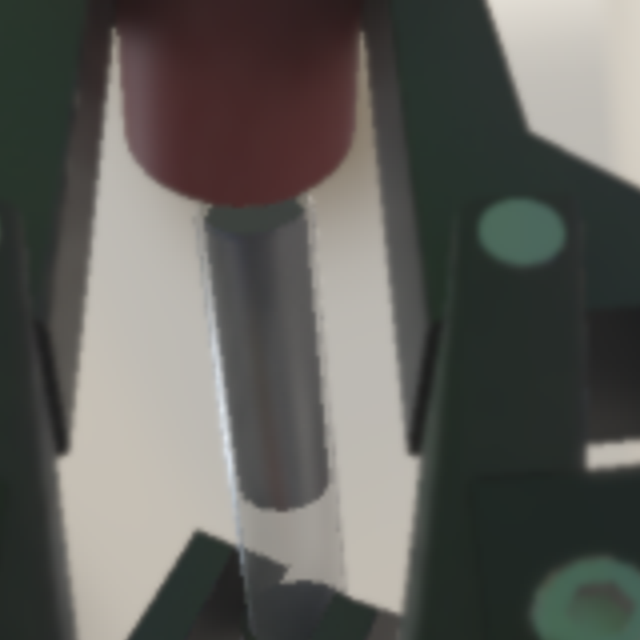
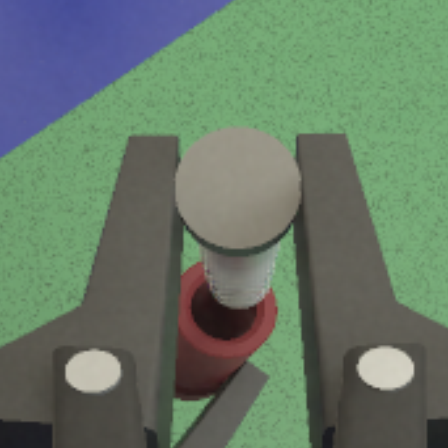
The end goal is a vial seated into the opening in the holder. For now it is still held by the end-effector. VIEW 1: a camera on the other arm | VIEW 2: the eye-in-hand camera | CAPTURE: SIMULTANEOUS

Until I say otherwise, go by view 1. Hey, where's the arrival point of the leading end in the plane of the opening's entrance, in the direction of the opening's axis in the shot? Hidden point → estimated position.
(253, 114)
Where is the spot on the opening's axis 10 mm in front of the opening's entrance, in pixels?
(239, 201)
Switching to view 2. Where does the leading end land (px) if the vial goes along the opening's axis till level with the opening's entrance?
(224, 296)
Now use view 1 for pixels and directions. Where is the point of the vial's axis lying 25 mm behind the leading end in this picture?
(275, 402)
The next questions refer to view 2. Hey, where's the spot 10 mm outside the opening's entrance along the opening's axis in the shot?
(237, 290)
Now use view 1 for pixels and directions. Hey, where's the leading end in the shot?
(253, 203)
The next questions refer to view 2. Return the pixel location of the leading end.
(239, 277)
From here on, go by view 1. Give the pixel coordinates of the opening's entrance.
(239, 125)
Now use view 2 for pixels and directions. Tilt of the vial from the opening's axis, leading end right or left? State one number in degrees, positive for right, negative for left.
+13
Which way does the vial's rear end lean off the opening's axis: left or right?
Left
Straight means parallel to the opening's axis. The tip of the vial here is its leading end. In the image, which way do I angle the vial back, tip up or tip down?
Tip down
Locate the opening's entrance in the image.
(225, 306)
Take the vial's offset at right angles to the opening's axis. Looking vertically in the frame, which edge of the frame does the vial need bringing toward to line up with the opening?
The bottom edge
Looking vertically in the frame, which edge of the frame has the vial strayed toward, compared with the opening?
The top edge
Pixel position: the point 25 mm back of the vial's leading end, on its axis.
(238, 252)
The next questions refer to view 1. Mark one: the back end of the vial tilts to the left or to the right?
right
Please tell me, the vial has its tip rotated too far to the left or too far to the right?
Too far to the left.
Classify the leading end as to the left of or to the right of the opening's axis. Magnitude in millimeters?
1.2 mm right
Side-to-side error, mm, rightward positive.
1.2 mm
